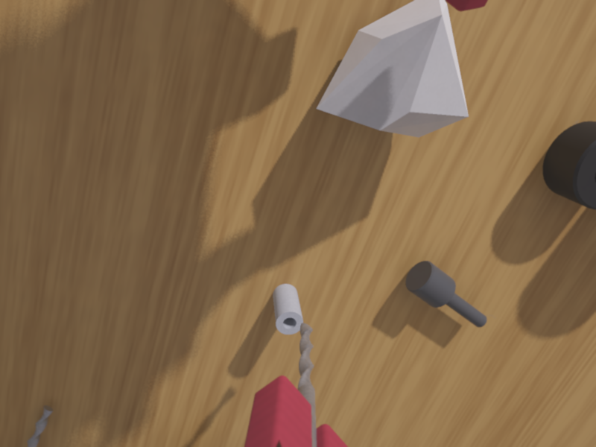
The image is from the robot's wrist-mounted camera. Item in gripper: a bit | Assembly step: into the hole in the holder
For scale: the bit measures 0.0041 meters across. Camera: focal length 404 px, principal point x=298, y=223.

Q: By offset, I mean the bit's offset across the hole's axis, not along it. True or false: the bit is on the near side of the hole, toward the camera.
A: True
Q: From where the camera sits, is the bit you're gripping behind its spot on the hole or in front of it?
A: In front
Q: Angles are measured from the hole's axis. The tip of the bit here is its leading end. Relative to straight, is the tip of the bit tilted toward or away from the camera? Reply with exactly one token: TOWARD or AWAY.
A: AWAY
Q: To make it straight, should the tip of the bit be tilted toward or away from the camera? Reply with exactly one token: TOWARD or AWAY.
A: TOWARD
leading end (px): x=306, y=326
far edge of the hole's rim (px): x=290, y=328
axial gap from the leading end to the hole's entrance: 8 mm
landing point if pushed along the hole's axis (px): x=303, y=313
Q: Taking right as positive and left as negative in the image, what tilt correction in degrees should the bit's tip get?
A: -6°
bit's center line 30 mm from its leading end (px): x=306, y=383
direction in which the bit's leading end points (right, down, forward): [0.02, -0.21, 0.98]
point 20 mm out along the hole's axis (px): x=296, y=365
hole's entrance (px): x=289, y=323
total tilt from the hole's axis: 13 degrees
